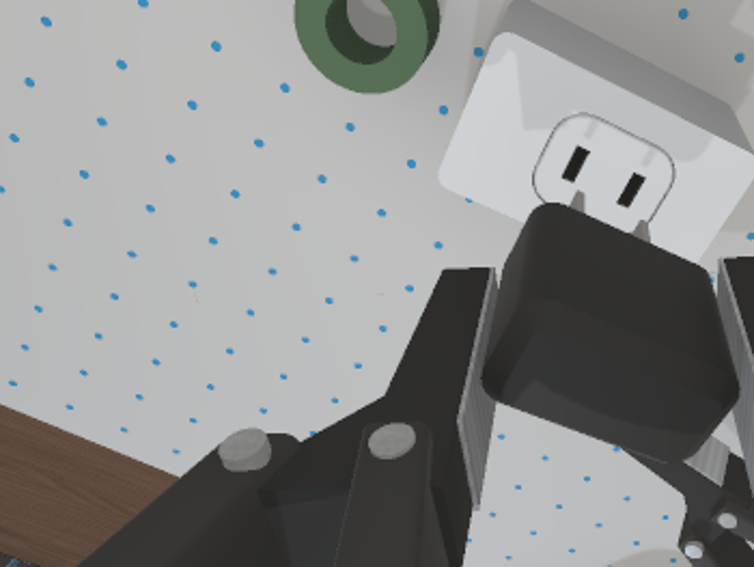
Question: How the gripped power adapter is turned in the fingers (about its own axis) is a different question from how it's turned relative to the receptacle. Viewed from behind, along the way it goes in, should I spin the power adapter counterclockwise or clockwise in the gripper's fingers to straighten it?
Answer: counterclockwise
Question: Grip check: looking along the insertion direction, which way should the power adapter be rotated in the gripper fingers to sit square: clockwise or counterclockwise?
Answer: Counterclockwise
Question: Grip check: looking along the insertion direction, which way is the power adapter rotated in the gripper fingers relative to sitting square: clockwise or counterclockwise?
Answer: Clockwise
